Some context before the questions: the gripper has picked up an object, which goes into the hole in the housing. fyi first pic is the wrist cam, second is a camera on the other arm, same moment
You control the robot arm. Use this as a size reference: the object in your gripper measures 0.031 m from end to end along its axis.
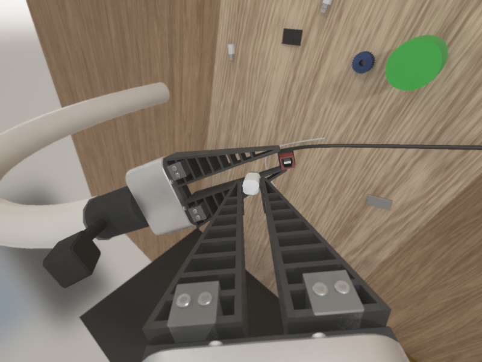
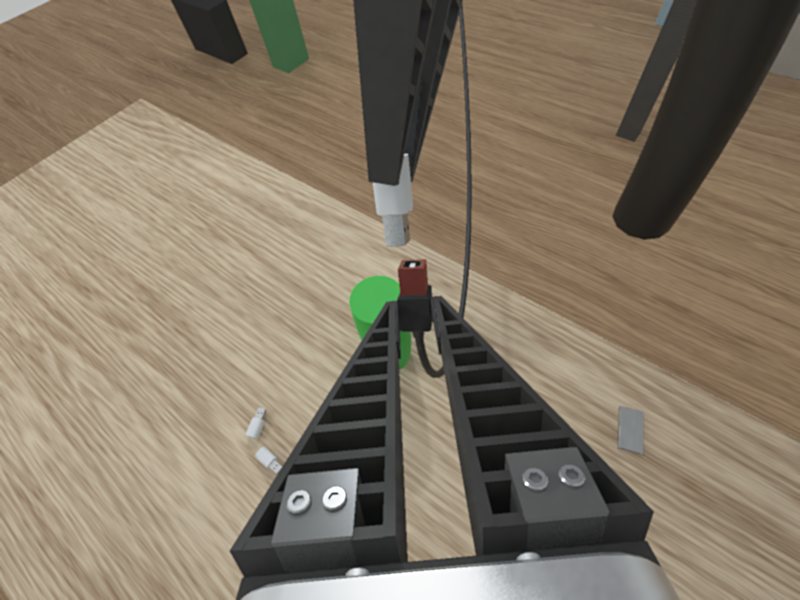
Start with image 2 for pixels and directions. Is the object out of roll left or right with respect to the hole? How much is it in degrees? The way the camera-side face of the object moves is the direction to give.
left, 12°
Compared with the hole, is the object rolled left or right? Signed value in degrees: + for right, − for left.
-12
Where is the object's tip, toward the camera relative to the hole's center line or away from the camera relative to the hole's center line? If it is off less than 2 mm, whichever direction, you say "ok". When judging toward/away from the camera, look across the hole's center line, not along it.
toward
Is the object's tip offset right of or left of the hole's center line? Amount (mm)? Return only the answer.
left, 4.7 mm
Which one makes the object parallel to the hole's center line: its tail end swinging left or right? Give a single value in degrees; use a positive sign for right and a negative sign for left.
+1
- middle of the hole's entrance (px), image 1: (287, 162)
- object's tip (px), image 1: (254, 175)
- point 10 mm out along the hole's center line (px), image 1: (288, 165)
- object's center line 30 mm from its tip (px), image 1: (250, 186)
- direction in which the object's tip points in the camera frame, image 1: [0.13, -0.31, 0.94]
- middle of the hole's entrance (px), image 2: (412, 264)
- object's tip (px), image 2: (398, 243)
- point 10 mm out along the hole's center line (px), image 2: (410, 243)
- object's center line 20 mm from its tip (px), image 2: (392, 189)
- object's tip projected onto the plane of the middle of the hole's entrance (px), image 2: (403, 290)
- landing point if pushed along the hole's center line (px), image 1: (255, 168)
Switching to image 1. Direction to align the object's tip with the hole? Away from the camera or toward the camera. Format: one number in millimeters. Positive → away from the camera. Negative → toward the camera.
-5.4
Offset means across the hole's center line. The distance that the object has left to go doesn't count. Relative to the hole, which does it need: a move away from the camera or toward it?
toward
